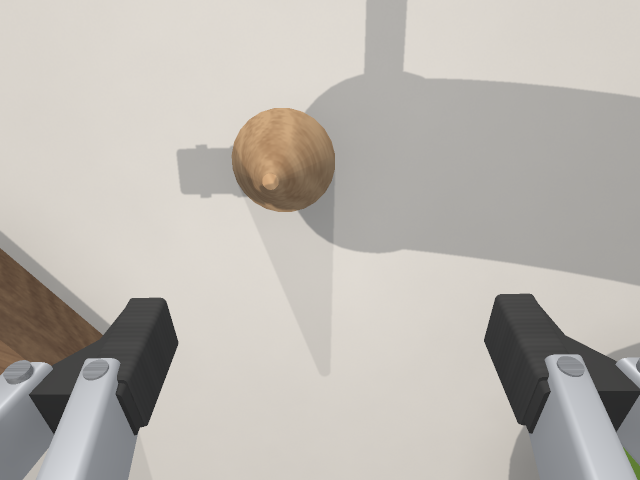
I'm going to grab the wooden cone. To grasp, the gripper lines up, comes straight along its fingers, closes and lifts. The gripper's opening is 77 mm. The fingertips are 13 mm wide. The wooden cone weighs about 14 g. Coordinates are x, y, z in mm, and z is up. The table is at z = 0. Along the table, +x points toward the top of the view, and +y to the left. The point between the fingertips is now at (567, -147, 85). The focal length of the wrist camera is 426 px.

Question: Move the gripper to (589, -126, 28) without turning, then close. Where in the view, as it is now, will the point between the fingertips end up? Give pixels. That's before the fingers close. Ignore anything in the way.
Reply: (270, 184)

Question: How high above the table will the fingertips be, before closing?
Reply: 28 mm

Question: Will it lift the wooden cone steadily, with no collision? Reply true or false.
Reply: true

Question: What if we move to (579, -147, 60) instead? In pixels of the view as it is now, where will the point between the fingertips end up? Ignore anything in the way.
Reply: (329, 240)

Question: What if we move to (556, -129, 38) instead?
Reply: (278, 282)

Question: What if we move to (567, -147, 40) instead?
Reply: (328, 255)

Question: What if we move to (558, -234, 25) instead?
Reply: (557, 262)

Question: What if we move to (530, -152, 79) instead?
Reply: (348, 425)

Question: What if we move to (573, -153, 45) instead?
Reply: (348, 242)

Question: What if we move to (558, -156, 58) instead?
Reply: (358, 302)

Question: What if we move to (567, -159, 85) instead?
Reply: (381, 320)
